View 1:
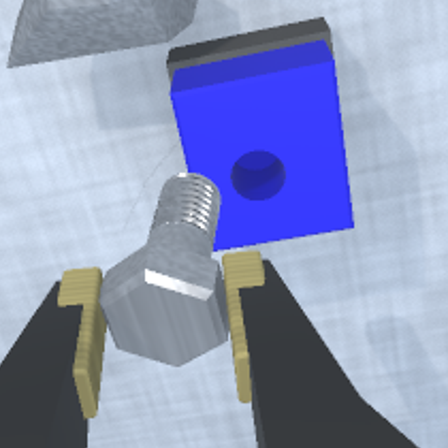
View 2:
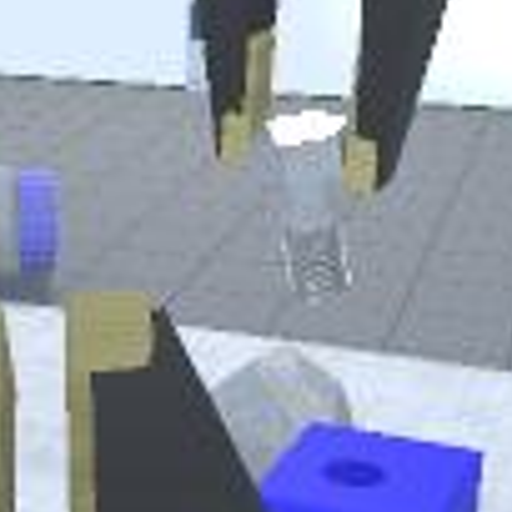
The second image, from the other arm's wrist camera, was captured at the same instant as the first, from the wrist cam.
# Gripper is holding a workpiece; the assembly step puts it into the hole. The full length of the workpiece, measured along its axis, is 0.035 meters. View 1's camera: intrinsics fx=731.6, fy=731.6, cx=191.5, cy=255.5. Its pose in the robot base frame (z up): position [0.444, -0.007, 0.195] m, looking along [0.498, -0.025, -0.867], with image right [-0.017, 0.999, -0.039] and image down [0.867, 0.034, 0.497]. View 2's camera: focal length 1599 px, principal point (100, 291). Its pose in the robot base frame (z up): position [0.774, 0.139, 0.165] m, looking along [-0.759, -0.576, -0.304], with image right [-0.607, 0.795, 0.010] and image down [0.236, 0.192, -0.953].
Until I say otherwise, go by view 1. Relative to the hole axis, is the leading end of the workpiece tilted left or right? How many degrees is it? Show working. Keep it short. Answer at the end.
Leading end at (190, 196)
30 mm back along its center line: (166, 304)
If it were straight, that would be at (183, 278)
The difference has a component of 18.5 px left
At about 6.29 px/mm, that's 18.5 / 6.29 = 2.9 mm
Its rear end leans asin(2.9 / 30) = 6° that way, so its leading end points right
Final answer: Right, 6°

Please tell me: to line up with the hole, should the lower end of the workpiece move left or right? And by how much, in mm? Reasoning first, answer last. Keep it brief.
Leading end at (190, 196), hole at (258, 176)
Gap along the axis ≈ 32.1 mm
Pushed straight in, it lands at (196, 137)
Its miss has a component of 61.3 px left
Scale that way ≈ 4.3 px/mm
Offset = 61.3 / 4.3 = 14.3 mm
Final answer: Right, 14.3 mm

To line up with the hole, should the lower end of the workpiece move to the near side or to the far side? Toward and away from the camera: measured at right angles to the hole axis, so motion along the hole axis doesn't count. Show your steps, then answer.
View 1: leading end at (190, 196), hole at (258, 176)
View 2: leading end at (320, 292), hole at (354, 473)
Let g be the gap along the axis, d the offset away from view 1's camera, and s the offset to the right in view 1
s ≈ -14.2 mm
In view 1 it looks 2.5 mm out along the axis: 0.4 g + 0.91 d + 0.09 s = 2.5
In view 2 it looks 35.4 mm out along the axis: 0.92 g - 0.37 d - 0.17 s = 35.4
Solving: g = 31.9 mm, d = -9.9 mm
Final answer: Far side

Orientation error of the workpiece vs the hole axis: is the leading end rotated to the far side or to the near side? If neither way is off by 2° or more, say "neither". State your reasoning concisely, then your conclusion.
If it were straight, the workpiece would be seen about 25° from end-on
It's seen about 36° from end-on
Its rear end leans 36 - 25 = 11° to the far side, so its leading end points to the near side
Final answer: Near side
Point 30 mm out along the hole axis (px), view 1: (264, 236)
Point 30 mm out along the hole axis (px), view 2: (363, 329)
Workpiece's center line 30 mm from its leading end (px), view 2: (302, 152)
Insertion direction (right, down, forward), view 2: [-0.01, 0.95, 0.30]
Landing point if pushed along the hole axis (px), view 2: (312, 440)

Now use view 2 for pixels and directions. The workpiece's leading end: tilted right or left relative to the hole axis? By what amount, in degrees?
Right, 9°

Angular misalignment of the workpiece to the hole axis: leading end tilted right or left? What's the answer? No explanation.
Right
